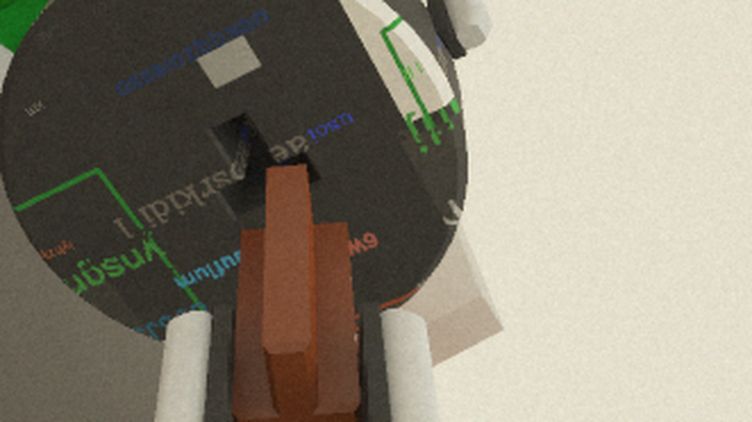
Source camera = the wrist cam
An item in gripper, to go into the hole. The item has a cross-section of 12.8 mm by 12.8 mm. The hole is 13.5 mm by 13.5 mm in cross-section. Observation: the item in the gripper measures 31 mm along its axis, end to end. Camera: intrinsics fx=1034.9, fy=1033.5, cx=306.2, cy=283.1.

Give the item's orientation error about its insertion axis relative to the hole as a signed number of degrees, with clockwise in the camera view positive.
23.8°
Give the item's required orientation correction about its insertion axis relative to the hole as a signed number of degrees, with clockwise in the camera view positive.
-23.8°
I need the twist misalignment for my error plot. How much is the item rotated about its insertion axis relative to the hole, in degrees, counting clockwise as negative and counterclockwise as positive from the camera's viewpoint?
-23.8°
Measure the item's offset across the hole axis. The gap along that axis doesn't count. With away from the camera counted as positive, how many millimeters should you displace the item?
5.7 mm
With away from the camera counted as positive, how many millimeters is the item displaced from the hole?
-5.7 mm
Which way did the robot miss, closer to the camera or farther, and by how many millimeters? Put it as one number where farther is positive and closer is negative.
-5.7 mm
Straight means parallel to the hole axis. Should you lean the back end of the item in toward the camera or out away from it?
toward
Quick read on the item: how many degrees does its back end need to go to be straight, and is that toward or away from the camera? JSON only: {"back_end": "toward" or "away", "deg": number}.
{"back_end": "toward", "deg": 2.8}
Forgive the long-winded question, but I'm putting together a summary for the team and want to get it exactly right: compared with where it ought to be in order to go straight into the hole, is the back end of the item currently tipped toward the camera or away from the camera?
Away
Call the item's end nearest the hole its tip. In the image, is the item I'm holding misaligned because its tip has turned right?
No
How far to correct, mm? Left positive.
6.0 mm
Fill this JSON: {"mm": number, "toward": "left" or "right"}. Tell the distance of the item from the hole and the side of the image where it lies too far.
{"mm": 6.0, "toward": "right"}
